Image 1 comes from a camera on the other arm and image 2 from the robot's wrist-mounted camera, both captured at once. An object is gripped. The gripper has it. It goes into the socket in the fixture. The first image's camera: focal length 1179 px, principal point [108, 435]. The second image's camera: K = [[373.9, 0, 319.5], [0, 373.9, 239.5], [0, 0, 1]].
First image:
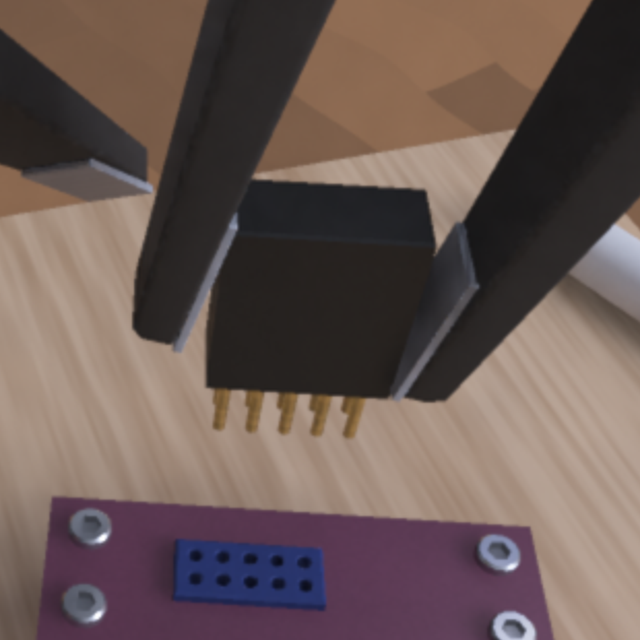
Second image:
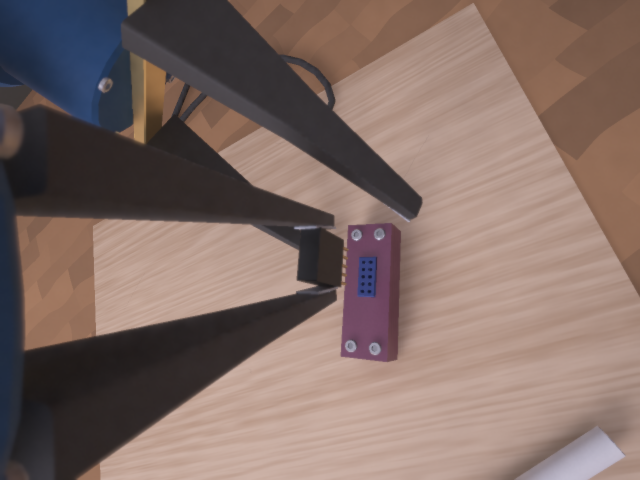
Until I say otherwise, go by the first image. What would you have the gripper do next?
It's lined up and straight, so guide it straight in.

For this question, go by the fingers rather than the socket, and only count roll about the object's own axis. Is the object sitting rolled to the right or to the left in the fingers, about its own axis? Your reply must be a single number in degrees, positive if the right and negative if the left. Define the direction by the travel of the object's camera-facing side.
0.0

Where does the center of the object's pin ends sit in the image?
[283, 417]

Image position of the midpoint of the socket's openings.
[249, 569]

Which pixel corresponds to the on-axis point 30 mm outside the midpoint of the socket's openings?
[283, 416]

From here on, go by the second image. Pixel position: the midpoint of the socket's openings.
[366, 276]

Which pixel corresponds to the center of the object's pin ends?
[341, 266]

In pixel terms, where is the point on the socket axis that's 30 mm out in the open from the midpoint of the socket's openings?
[341, 266]

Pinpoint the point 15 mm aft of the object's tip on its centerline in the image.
[325, 260]

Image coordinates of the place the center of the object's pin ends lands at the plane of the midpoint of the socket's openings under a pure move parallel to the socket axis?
[366, 276]

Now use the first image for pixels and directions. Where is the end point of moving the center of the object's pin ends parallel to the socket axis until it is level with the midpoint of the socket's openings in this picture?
[249, 569]
